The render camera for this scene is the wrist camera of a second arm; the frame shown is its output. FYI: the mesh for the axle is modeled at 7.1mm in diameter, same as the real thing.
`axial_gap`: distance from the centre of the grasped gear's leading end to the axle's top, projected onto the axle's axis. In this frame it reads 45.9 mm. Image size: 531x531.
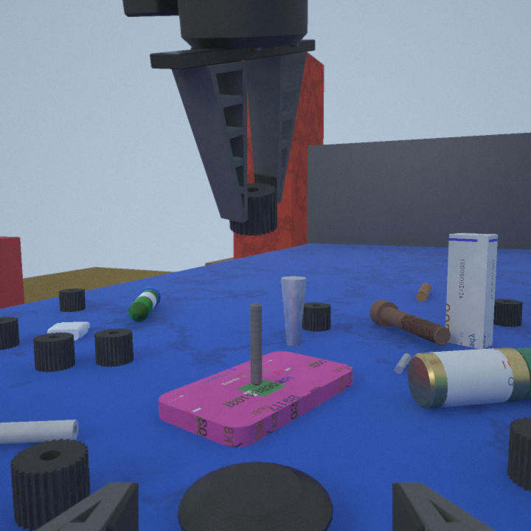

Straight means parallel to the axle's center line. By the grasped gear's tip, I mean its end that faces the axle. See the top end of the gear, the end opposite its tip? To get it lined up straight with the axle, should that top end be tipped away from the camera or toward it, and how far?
Away from the camera, 20 degrees.

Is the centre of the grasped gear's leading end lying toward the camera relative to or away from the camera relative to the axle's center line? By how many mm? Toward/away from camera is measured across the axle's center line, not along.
Can't tell exactly from this view: probably between 4 mm toward and 9 mm away. I'd look again from closer, or from another side.
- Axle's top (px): (255, 303)
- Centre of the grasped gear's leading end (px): (253, 226)
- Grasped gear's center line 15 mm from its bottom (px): (252, 202)
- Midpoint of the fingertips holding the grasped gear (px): (252, 209)
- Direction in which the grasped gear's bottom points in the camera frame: [0.03, 0.89, 0.45]
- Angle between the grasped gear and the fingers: 0°
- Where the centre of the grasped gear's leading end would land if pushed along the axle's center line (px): (254, 303)
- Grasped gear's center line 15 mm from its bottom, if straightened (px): (253, 201)
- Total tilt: 20°
